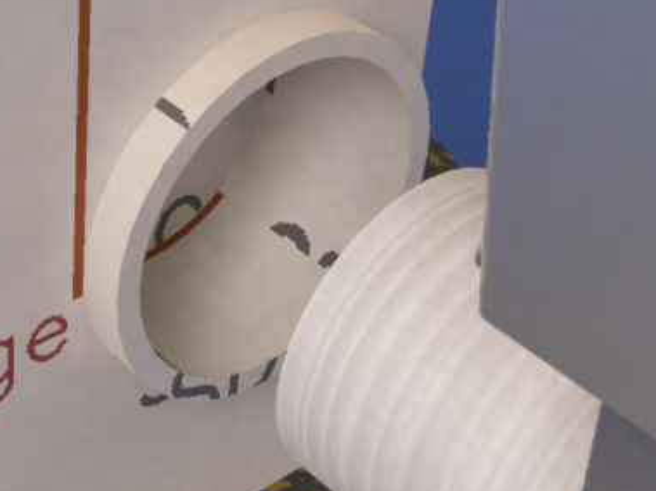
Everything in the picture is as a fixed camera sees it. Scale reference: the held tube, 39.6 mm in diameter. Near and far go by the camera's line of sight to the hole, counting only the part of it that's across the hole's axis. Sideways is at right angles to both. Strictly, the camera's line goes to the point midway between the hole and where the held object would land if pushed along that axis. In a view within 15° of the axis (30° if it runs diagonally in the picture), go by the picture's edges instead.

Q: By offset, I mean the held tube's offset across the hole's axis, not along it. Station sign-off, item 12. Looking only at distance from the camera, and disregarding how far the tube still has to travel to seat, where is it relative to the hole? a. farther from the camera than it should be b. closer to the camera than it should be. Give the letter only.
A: b
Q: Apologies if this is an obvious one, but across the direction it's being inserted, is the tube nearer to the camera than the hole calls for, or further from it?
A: nearer
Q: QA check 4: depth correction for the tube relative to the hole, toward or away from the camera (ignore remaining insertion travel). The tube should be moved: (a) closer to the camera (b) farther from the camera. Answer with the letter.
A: b
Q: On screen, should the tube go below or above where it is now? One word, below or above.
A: above
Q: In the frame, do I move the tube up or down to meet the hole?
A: up
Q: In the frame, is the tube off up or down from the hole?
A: down
